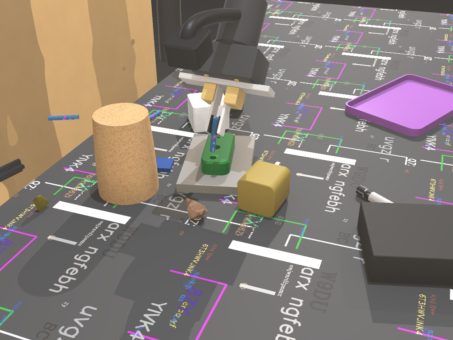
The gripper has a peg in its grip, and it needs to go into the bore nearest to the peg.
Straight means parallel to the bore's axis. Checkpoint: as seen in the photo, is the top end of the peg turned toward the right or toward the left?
right
